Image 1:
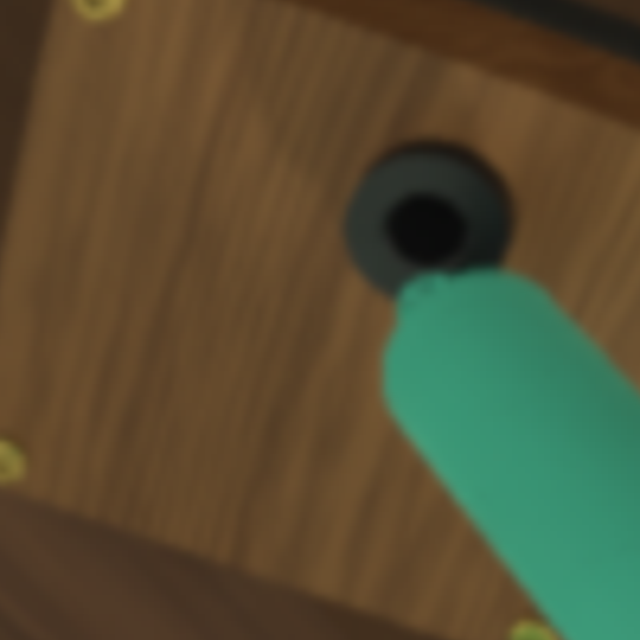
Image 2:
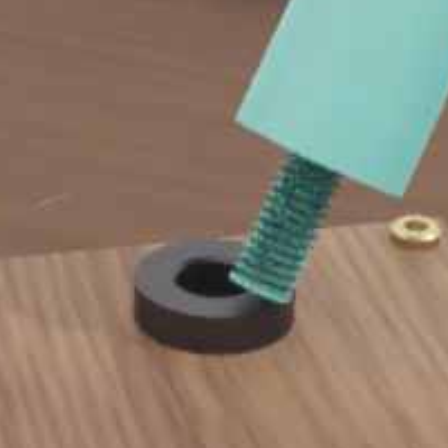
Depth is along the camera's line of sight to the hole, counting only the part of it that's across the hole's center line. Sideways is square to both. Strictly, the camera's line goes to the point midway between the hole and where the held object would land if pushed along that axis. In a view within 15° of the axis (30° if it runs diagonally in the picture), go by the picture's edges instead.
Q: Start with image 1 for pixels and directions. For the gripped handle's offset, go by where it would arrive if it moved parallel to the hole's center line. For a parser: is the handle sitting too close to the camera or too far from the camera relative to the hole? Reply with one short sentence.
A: It is too far from the camera.
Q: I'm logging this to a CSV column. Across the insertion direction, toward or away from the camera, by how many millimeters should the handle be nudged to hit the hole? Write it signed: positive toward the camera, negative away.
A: 7.3
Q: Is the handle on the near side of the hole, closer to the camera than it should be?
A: No
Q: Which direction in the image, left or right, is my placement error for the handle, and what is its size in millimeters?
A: Right, 3.8 mm
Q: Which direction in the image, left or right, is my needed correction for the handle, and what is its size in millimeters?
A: Left, 3.8 mm
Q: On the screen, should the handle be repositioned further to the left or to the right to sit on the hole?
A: It should be repositioned further to the left.
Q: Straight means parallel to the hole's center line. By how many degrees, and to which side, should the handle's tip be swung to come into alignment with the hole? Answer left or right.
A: 26 degrees, right
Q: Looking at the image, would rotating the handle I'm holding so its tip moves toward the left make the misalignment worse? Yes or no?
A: Yes
